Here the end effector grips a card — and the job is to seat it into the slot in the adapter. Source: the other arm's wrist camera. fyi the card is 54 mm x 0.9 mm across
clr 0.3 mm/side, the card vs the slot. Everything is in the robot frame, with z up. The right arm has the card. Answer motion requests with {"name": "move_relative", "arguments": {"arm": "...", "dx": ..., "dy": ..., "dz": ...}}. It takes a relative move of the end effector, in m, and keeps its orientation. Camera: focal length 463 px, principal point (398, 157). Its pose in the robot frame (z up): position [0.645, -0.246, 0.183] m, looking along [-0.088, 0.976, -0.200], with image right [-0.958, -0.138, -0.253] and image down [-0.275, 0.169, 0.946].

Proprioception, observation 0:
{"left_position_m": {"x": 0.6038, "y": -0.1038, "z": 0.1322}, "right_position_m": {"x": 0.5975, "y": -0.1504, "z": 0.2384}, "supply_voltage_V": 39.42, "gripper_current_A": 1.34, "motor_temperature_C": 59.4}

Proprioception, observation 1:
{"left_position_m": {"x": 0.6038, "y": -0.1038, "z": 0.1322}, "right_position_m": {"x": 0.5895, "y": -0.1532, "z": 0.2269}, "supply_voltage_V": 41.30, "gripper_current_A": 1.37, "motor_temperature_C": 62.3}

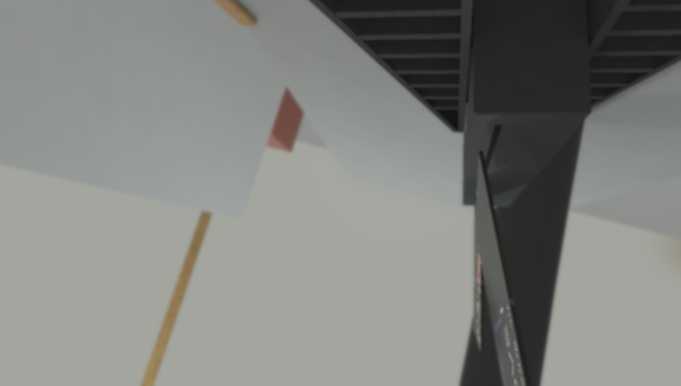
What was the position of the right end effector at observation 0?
{"x": 0.5975, "y": -0.1504, "z": 0.2384}
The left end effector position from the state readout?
{"x": 0.6038, "y": -0.1038, "z": 0.1322}
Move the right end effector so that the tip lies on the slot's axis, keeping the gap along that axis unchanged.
{"name": "move_relative", "arguments": {"arm": "right", "dx": -0.0015, "dy": -0.0041, "dz": -0.0005}}
